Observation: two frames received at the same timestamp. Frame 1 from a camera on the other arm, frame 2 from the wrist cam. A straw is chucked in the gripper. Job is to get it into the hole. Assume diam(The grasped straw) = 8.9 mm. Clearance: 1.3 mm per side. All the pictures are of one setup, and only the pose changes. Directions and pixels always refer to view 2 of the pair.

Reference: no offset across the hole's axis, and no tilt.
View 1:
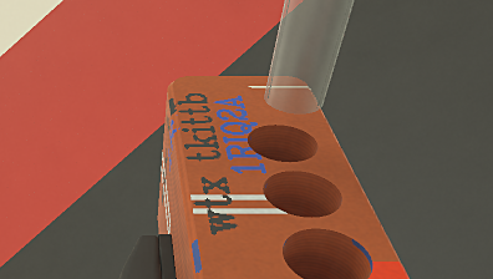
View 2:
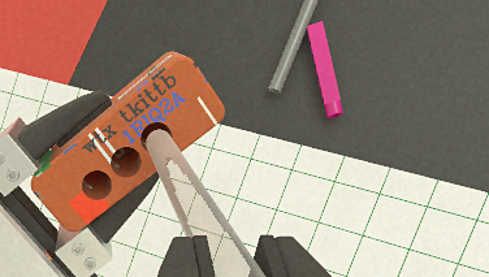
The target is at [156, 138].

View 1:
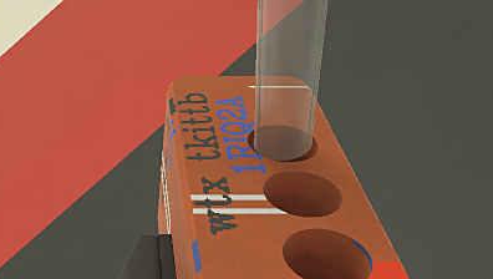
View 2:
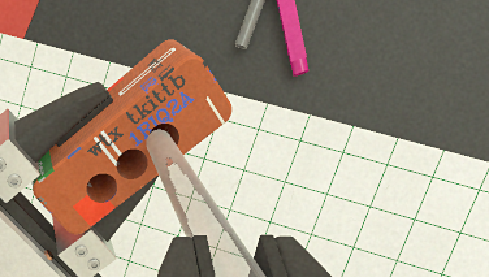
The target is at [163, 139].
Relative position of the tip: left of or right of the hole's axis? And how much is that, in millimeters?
2 mm left
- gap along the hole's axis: 1 mm

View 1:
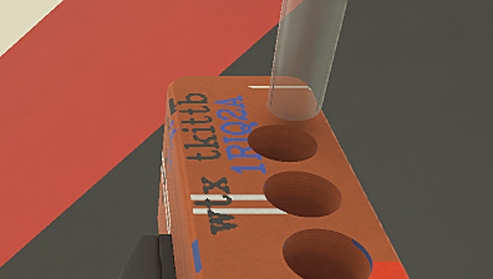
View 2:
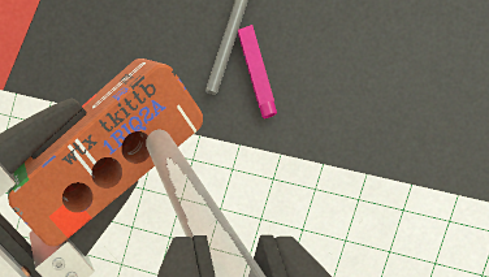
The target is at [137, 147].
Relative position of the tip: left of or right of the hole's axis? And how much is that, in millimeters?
7 mm right
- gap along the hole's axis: 3 mm

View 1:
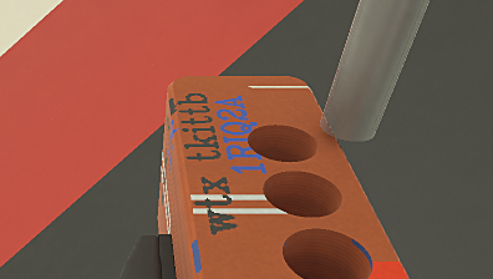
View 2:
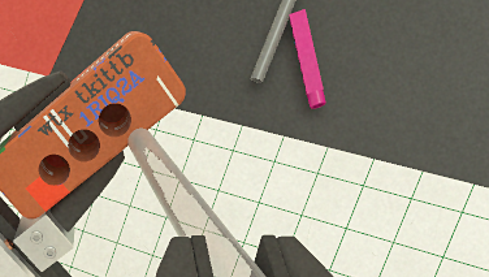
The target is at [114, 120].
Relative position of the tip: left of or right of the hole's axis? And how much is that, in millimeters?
9 mm right
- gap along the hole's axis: 1 mm

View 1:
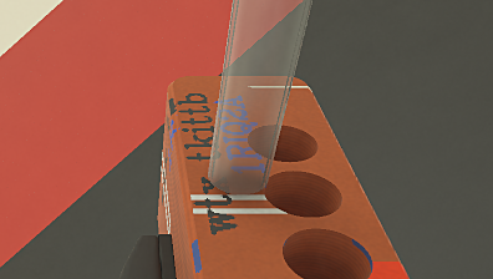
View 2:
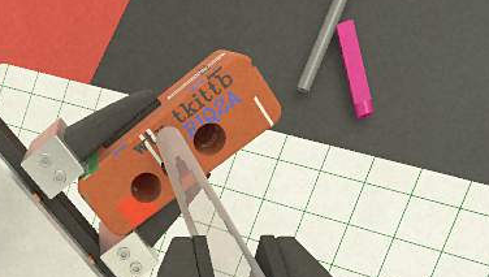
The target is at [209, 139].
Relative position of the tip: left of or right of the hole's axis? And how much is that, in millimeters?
14 mm left
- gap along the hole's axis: 1 mm

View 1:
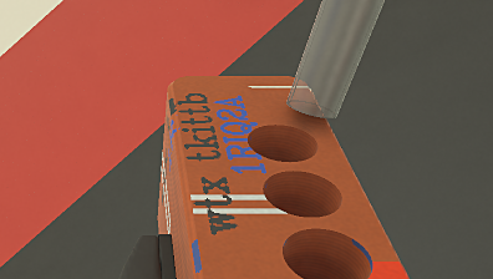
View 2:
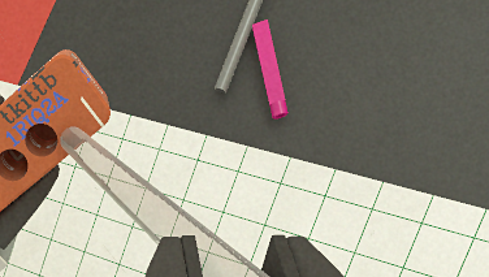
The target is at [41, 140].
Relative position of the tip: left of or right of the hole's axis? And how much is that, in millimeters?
11 mm right
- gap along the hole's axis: 1 mm
